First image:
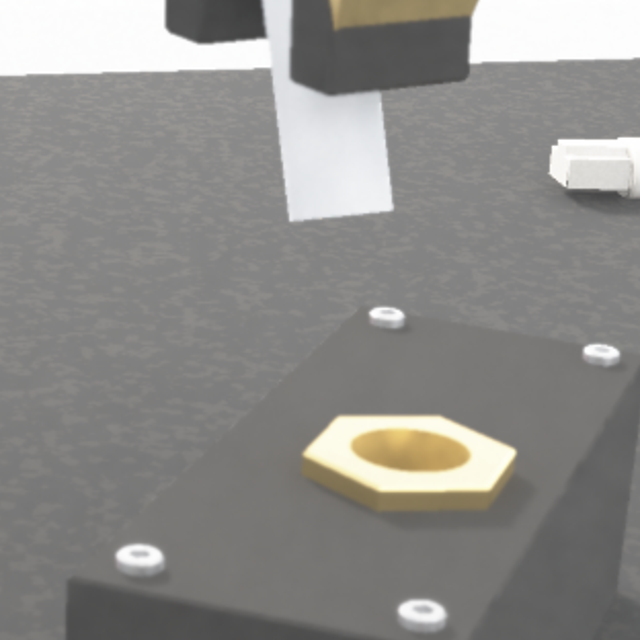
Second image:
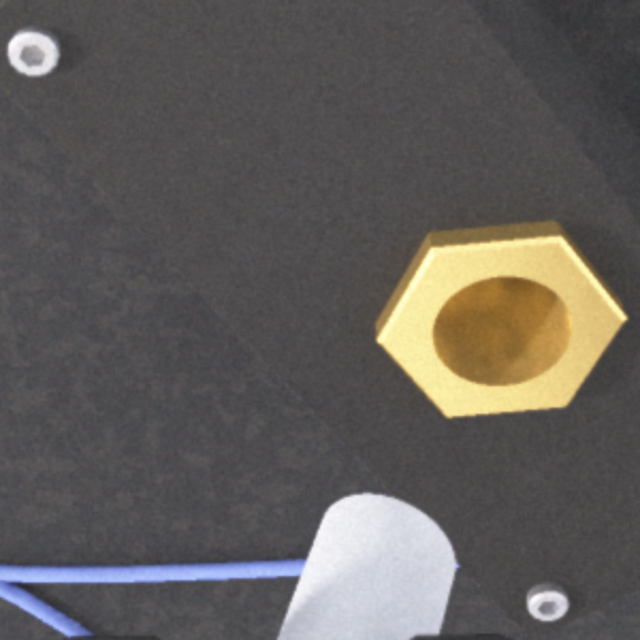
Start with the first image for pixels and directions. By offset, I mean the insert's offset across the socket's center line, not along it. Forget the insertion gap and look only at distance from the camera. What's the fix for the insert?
Move it toward the camera.

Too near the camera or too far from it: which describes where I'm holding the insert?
Too far from it.

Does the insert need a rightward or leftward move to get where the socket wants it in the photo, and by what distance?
Rightward, 10 mm

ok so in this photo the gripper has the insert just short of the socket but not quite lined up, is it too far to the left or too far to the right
too far to the left

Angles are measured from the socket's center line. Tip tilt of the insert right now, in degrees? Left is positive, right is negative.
-11°

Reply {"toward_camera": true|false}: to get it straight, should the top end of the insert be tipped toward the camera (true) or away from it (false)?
{"toward_camera": true}
